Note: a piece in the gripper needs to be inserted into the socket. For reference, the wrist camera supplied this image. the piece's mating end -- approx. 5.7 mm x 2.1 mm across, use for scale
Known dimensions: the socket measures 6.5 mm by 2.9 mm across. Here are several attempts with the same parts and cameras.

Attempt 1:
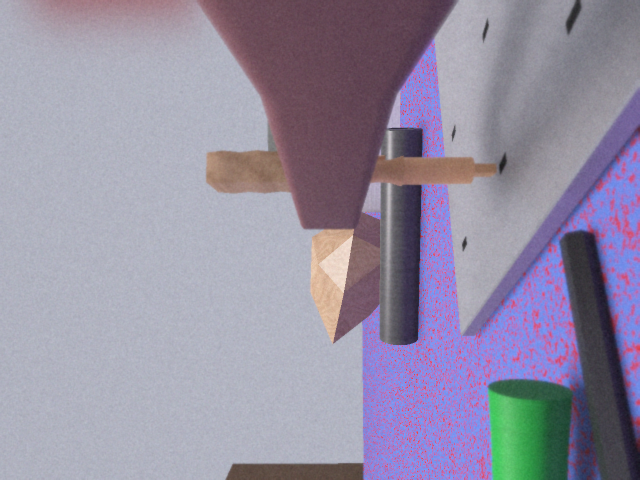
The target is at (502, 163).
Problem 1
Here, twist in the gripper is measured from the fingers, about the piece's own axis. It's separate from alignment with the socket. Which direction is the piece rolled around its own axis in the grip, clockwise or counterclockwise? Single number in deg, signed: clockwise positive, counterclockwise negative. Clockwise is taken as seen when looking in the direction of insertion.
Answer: 19
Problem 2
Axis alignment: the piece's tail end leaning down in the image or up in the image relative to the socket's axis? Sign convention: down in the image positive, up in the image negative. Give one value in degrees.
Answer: 0
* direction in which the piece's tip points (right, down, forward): [1.00, -0.01, -0.03]

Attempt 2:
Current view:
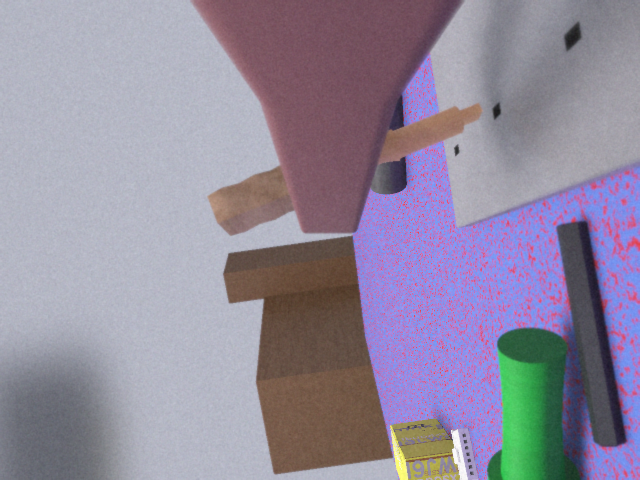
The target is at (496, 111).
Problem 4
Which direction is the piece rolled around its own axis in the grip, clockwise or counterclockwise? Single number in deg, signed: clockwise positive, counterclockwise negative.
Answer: 13
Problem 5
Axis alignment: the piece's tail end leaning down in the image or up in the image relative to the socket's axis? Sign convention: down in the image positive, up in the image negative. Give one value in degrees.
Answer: 14
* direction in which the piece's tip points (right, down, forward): [0.93, -0.38, 0.01]

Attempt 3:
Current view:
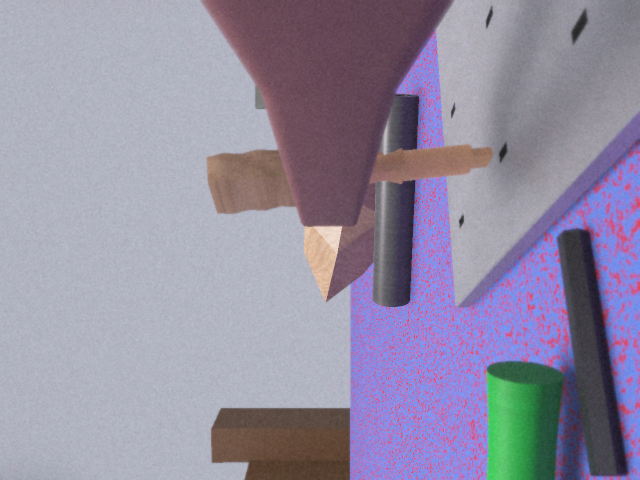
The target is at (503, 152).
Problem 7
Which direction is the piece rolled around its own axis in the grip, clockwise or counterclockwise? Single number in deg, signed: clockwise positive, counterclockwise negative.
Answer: -1
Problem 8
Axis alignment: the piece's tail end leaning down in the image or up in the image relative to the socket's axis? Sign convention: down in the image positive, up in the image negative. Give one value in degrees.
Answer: 6
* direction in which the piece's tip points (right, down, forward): [0.99, -0.11, 0.06]

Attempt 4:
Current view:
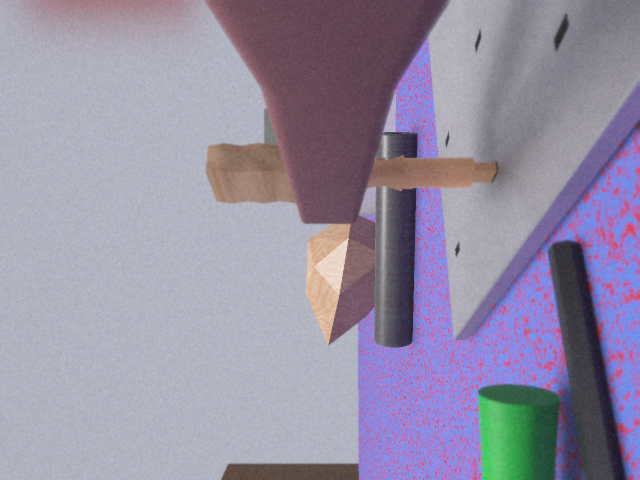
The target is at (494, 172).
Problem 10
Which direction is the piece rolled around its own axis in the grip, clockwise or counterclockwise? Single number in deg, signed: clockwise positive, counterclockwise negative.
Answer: 0
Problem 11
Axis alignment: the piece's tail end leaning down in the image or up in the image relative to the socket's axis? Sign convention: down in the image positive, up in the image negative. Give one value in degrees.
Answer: 0
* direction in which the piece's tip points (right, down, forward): [1.00, -0.01, -0.01]

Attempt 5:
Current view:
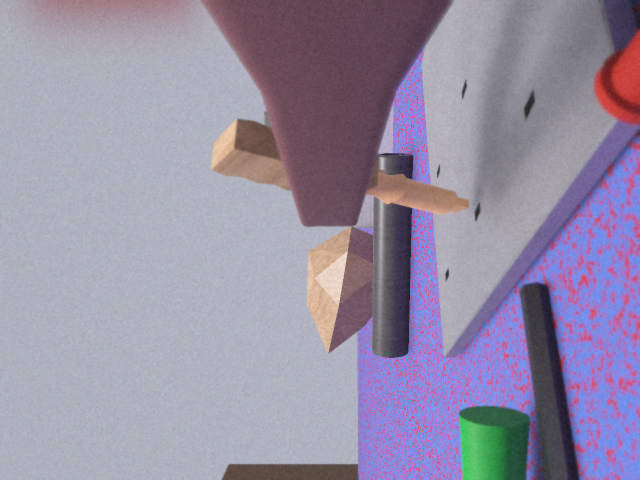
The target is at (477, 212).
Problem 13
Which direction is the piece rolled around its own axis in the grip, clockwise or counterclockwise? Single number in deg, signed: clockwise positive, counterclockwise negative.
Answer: 9
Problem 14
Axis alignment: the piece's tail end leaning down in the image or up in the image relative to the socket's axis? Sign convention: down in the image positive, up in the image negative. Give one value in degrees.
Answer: -12
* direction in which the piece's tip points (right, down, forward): [0.88, 0.18, 0.44]

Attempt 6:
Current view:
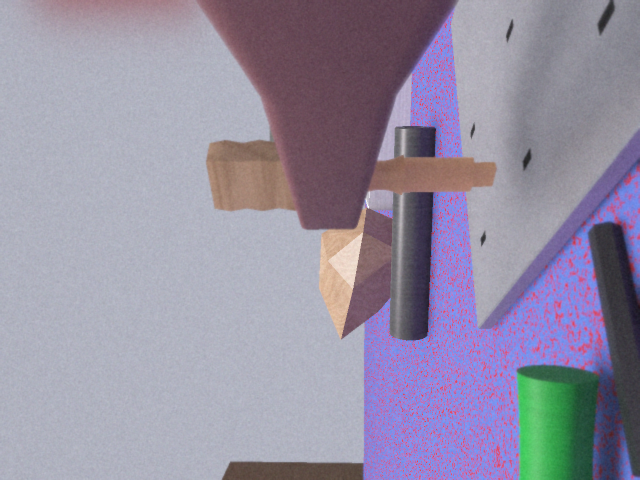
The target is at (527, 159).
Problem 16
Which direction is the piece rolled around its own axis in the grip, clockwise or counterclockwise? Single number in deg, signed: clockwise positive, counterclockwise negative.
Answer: -19
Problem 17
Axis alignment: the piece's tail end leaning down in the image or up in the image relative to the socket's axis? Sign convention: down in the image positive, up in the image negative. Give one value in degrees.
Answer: 1
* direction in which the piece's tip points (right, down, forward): [1.00, -0.01, -0.01]

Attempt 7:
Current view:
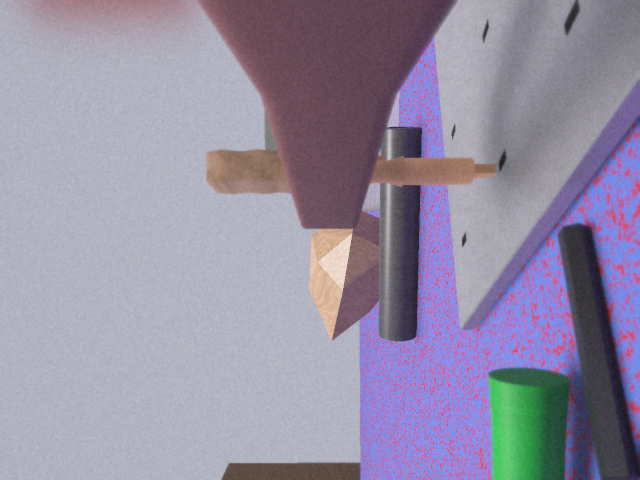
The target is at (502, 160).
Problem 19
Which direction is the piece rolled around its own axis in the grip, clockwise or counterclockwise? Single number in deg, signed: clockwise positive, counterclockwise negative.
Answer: 17
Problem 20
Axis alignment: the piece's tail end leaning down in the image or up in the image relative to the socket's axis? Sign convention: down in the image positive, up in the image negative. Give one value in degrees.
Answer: 0
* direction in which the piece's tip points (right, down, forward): [1.00, -0.01, -0.02]

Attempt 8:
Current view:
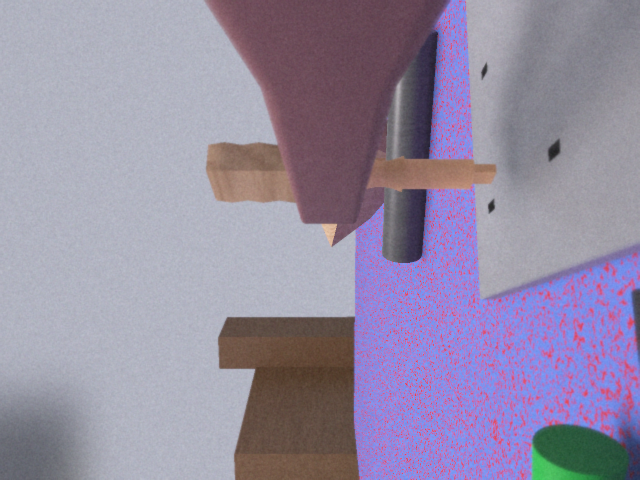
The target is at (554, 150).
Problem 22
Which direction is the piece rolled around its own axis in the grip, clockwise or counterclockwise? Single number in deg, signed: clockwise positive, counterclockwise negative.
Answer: 0
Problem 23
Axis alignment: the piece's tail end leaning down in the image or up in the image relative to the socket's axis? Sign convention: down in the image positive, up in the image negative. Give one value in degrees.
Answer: 0
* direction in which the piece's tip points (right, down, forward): [1.00, 0.00, -0.01]
